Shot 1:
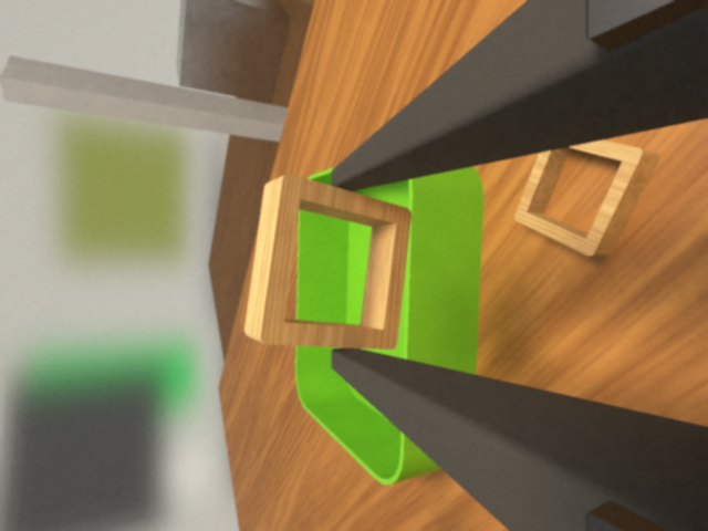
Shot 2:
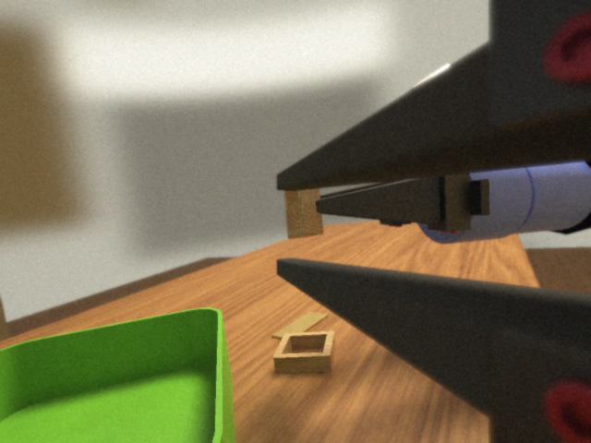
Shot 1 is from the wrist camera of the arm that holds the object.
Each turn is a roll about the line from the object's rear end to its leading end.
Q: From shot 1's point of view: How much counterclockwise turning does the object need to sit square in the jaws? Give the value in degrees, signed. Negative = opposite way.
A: 8
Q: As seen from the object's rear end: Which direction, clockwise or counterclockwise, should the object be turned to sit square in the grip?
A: Counterclockwise
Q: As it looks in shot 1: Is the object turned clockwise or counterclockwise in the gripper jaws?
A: Clockwise
